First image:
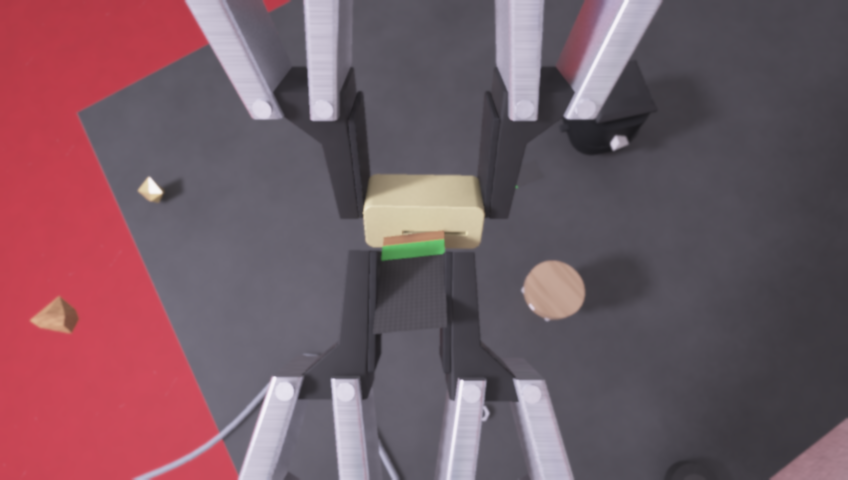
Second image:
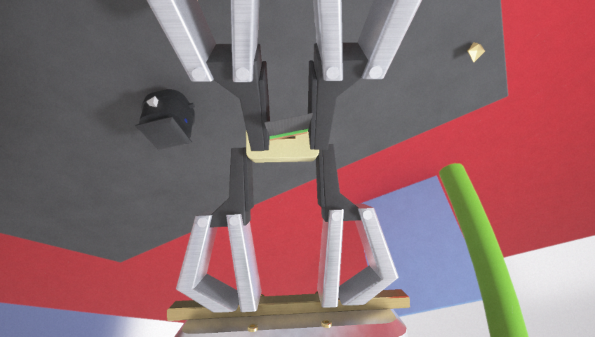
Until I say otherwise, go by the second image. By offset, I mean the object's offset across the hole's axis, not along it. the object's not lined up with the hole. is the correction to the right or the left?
to the left

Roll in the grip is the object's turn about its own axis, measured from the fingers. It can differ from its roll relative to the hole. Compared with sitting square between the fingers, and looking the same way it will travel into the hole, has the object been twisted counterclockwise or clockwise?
counterclockwise

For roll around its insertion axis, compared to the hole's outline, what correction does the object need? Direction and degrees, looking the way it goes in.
Clockwise 11°
